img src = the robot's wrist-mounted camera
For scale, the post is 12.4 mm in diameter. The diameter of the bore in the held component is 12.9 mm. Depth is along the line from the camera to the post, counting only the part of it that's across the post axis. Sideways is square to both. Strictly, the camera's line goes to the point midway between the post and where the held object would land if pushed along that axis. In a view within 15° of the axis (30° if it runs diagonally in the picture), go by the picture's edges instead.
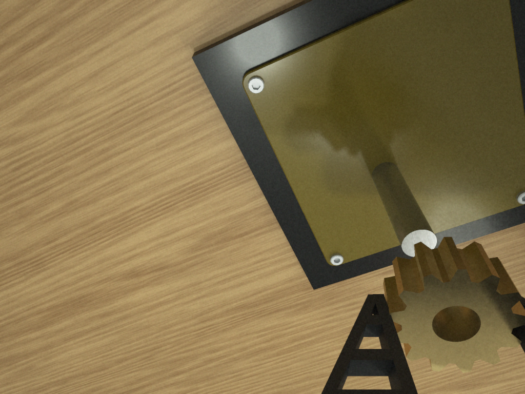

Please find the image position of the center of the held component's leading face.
[443, 287]
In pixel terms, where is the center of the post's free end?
[419, 243]
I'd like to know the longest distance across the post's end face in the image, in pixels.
36 px
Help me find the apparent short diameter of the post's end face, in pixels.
26 px
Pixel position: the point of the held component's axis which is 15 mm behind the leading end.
[454, 319]
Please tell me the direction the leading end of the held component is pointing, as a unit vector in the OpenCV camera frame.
[0.16, -0.42, 0.89]
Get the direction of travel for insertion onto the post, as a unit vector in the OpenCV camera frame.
[0.00, -0.53, 0.85]
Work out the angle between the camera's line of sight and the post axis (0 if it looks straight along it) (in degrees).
42 deg
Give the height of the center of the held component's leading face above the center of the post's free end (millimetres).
22.2 mm
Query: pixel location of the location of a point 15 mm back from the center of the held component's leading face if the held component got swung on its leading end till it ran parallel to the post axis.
[461, 324]
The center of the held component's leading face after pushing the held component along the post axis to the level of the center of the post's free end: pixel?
[421, 243]
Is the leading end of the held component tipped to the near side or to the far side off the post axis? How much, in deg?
Far side, 11 deg
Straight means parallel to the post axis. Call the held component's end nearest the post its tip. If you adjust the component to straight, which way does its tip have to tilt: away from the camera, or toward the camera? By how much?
Toward the camera, 11 degrees
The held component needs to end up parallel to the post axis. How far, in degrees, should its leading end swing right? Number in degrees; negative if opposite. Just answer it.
-4
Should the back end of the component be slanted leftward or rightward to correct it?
It should be slanted rightward.
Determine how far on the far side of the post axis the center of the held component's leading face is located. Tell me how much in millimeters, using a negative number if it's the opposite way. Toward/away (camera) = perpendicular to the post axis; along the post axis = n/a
0.5
